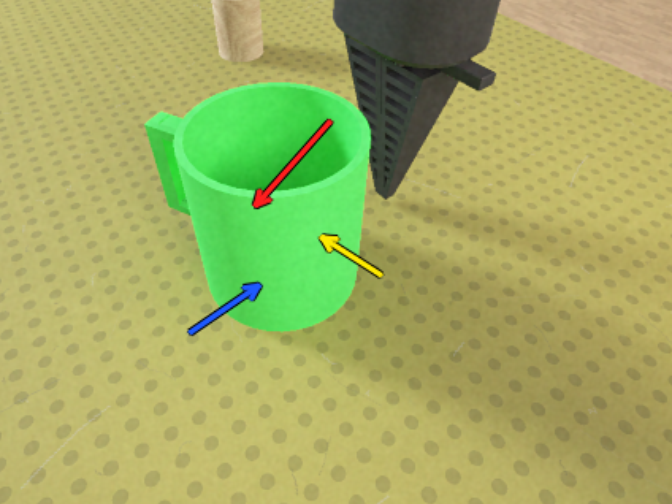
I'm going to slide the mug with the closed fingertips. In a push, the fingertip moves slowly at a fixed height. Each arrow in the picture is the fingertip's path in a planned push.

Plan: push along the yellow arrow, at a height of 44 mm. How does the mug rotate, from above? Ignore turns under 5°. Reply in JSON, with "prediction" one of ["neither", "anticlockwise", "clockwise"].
{"prediction": "neither"}
